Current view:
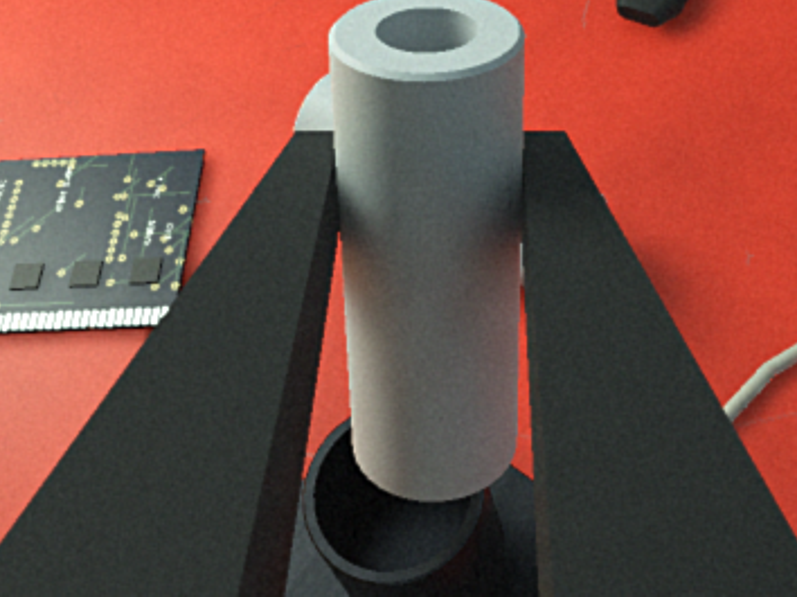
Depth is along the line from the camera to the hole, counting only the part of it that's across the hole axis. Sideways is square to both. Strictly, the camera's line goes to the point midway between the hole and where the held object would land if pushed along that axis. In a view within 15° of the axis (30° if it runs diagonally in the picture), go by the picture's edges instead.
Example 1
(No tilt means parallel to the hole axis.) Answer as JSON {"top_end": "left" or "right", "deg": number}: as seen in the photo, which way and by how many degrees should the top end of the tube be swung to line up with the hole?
{"top_end": "left", "deg": 16}

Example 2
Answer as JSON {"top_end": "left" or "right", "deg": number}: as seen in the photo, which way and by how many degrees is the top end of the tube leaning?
{"top_end": "right", "deg": 16}

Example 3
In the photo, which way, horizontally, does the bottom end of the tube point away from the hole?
Left

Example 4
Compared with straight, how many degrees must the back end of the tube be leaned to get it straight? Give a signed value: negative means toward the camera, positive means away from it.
-19°

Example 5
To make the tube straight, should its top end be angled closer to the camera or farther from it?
It should be angled closer to the camera.

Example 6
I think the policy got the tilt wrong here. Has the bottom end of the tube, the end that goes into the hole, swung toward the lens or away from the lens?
toward

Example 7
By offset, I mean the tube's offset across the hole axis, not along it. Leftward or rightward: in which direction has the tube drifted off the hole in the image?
Rightward

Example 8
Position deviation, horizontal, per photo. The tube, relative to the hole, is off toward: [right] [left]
Right

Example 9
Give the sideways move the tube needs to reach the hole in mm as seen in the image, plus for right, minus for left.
-9 mm
